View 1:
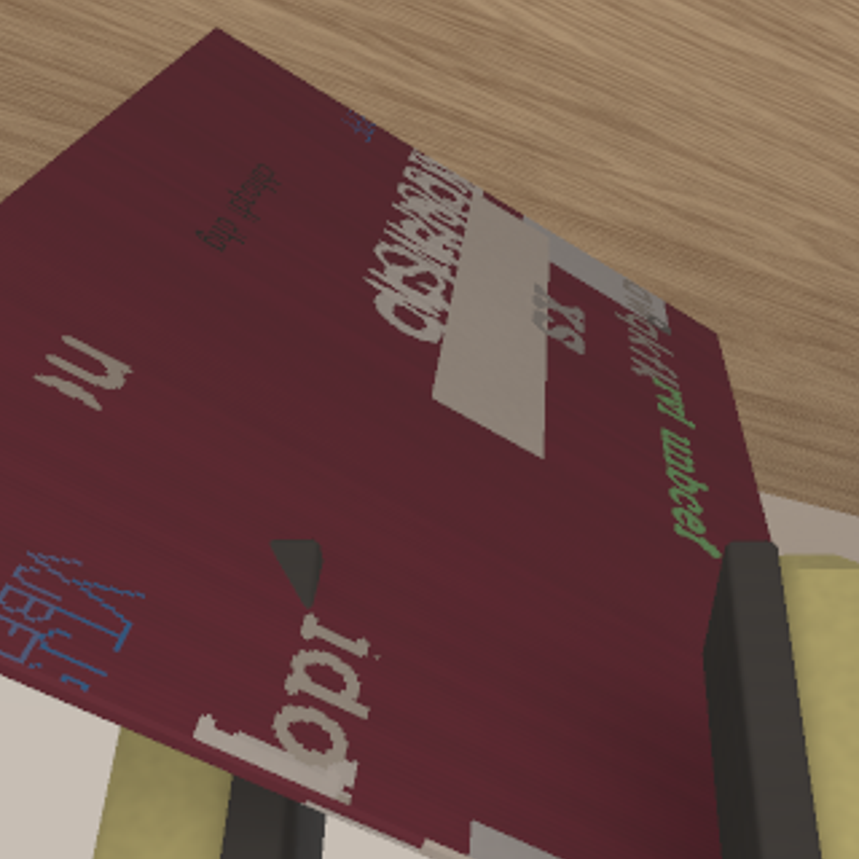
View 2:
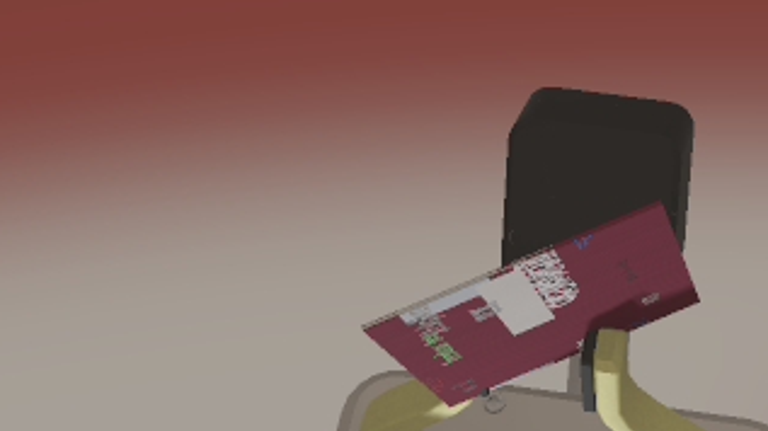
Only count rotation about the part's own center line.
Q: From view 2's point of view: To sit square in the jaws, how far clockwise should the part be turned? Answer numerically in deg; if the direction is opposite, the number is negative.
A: 30
